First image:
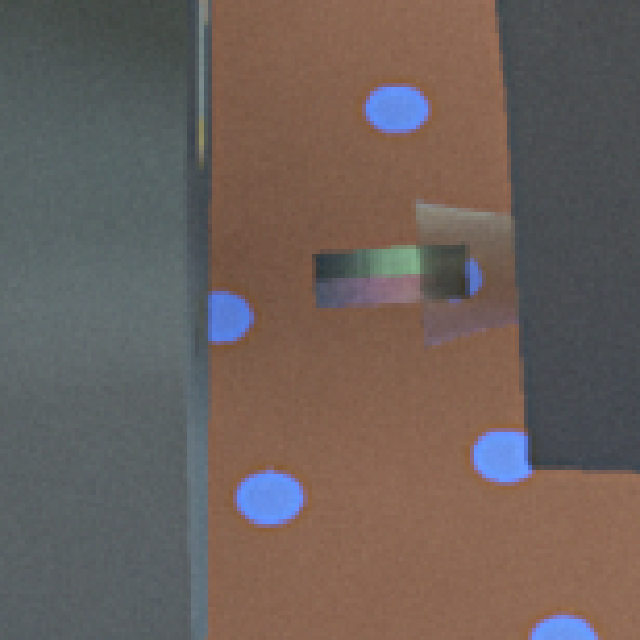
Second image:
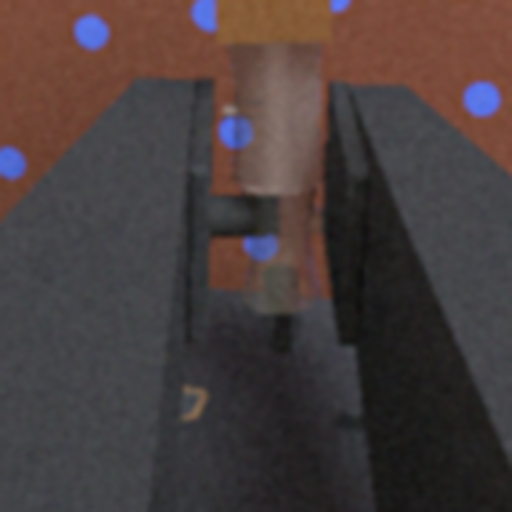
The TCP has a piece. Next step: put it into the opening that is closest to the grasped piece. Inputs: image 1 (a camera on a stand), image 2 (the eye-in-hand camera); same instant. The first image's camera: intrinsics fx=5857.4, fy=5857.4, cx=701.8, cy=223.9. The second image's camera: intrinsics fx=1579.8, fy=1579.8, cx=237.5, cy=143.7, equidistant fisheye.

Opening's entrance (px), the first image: (198, 352)
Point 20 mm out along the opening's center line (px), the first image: (526, 350)

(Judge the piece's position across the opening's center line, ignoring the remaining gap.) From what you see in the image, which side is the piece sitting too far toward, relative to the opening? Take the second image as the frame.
The left

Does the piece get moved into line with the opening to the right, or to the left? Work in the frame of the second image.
right
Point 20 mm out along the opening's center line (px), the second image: (357, 262)

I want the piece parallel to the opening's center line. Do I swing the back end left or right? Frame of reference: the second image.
Right

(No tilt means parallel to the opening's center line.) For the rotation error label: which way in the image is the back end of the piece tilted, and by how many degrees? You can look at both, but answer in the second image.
Left, 2°
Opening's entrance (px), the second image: (352, 421)
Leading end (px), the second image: (283, 345)
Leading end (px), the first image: (314, 280)

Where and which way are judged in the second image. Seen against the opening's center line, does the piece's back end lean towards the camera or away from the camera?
Towards

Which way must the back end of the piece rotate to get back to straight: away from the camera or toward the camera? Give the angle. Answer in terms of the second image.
Away from the camera, 3°
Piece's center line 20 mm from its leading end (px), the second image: (279, 187)

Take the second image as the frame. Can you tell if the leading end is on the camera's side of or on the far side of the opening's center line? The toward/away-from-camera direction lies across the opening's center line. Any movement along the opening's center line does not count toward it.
Far side

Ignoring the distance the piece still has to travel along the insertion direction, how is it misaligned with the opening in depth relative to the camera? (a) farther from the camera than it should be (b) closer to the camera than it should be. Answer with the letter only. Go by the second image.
a
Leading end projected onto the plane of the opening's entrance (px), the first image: (201, 280)
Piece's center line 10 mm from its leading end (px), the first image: (474, 270)
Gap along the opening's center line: 7.1 mm
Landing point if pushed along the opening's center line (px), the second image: (282, 399)

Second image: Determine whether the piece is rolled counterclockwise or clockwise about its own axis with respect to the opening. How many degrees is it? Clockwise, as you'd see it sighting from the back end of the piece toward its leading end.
Hard to tell from this view: somewhere between 14 deg clockwise and 15 deg counterclockwise. I'd look again from closer, or from another side.
